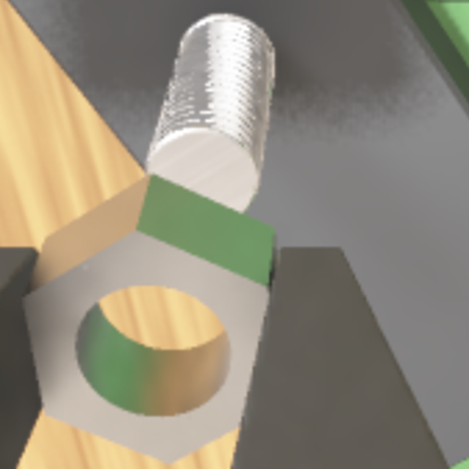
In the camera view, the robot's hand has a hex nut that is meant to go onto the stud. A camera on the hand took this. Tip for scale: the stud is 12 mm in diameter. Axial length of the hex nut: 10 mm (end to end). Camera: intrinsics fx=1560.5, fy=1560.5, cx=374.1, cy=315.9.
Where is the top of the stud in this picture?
(201,180)
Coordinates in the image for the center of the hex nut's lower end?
(167,288)
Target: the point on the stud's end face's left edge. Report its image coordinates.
(146,167)
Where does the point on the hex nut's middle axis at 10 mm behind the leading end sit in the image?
(153,351)
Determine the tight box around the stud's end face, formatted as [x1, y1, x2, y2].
[145, 129, 257, 229]
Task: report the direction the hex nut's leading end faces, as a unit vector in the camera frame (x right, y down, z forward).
[0.00, -0.52, 0.85]
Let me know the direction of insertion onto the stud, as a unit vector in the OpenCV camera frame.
[0.00, -0.52, 0.85]
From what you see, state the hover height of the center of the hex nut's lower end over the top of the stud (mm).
28.7 mm
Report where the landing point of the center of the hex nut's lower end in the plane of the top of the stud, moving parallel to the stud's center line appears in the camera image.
(200,144)
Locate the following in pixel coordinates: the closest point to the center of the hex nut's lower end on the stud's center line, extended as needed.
(170,328)
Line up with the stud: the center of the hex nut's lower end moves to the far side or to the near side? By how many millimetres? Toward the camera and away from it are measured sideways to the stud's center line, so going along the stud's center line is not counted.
far side, 3.9 mm
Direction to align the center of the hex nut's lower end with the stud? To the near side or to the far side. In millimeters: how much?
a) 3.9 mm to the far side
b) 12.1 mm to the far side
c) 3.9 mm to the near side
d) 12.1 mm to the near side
a
